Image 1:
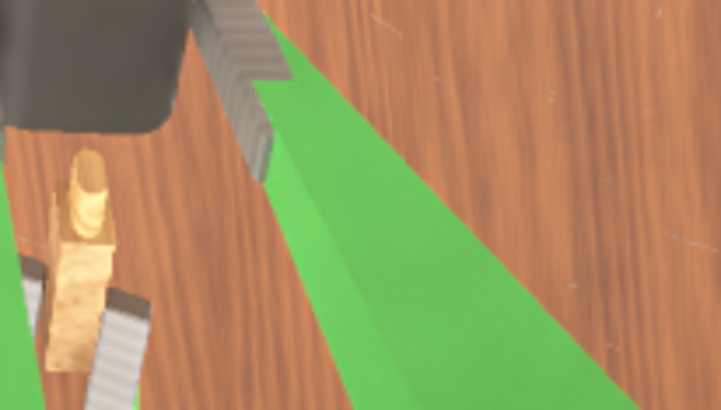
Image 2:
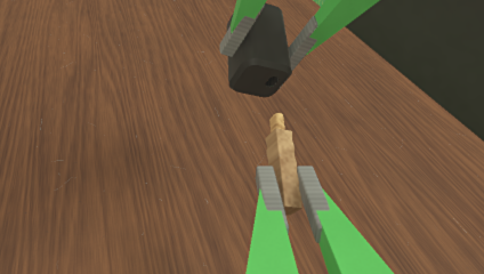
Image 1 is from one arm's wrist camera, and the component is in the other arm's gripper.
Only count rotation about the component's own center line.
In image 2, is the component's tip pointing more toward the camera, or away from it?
away
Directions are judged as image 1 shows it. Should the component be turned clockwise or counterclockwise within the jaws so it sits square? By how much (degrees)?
19° clockwise
